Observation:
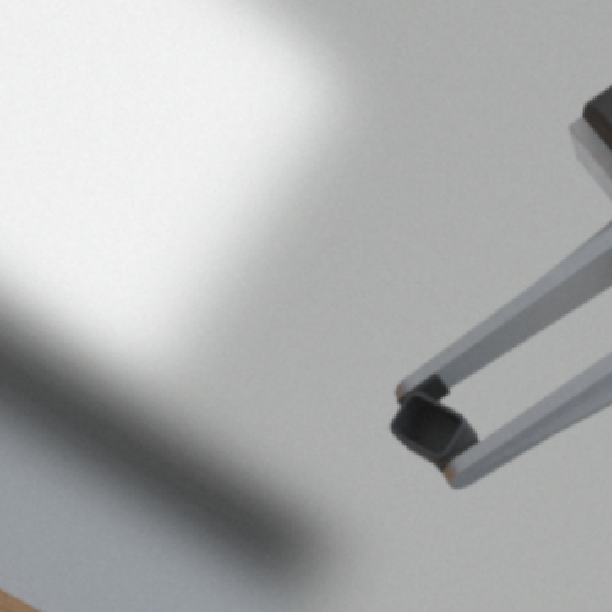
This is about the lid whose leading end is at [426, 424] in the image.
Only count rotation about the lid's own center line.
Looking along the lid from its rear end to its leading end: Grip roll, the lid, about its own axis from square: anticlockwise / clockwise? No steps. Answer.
clockwise
